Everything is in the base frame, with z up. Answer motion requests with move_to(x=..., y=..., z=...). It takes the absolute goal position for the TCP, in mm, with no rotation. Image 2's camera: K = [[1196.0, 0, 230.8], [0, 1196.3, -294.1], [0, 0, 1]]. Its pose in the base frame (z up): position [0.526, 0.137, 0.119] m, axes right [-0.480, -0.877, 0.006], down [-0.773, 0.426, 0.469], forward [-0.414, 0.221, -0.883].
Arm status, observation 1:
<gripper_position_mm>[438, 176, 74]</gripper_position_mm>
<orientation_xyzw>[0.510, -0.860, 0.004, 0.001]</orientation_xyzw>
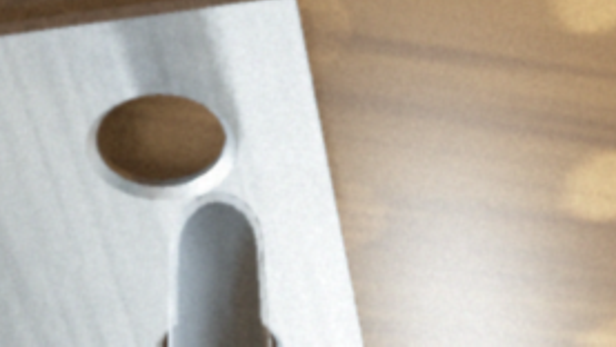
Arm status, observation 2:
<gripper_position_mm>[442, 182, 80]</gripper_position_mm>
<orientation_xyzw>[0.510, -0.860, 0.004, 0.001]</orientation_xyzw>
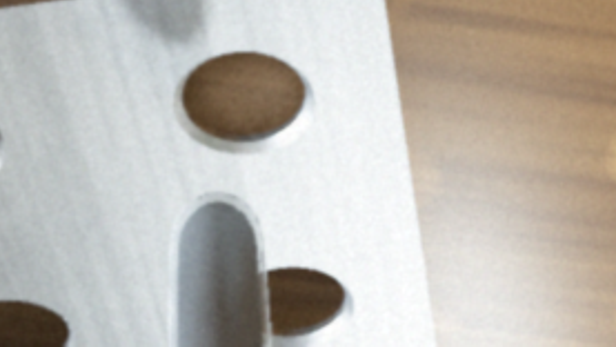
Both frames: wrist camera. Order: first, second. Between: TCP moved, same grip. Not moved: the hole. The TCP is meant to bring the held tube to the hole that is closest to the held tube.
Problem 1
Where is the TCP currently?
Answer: [442, 182, 80]

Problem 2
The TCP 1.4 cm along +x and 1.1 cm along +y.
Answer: move_to(x=456, y=193, z=80)

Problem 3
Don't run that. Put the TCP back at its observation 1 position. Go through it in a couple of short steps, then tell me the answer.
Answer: Now at [442, 182, 80]
Move by [-4, -6, -6]
x: 442 - 4 = 438
y: 182 - 6 = 176
z: 80 - 6 = 74
So: move_to(x=438, y=176, z=74)
